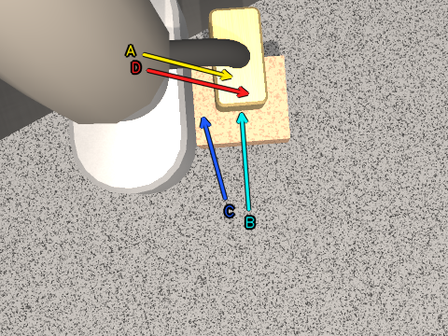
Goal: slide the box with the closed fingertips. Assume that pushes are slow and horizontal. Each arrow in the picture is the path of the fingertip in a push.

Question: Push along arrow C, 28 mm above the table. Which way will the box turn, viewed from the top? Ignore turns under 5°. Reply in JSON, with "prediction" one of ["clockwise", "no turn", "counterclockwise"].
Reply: {"prediction": "clockwise"}
